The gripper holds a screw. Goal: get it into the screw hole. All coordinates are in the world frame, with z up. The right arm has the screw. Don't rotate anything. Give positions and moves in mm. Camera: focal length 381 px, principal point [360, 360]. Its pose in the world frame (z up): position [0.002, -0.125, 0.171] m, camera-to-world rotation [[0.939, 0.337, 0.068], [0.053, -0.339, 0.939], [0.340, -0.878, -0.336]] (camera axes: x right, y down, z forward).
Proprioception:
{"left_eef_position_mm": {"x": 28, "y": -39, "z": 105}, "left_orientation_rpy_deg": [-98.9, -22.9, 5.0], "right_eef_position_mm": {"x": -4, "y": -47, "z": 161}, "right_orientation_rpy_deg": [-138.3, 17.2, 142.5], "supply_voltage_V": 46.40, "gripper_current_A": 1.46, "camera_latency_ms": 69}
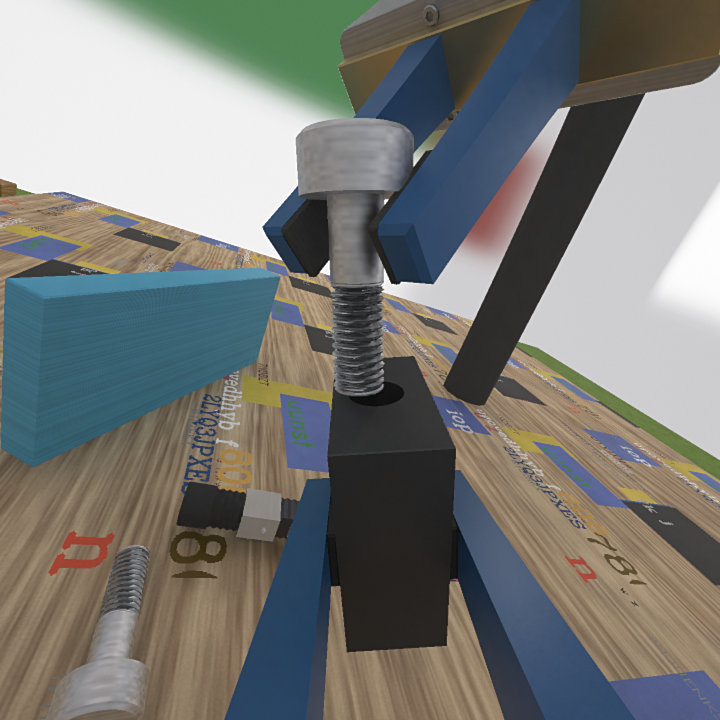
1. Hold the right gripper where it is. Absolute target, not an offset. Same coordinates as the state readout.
{"x": -4, "y": -47, "z": 161}
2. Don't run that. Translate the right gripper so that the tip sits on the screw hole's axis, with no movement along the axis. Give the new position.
{"x": 0, "y": -46, "z": 163}
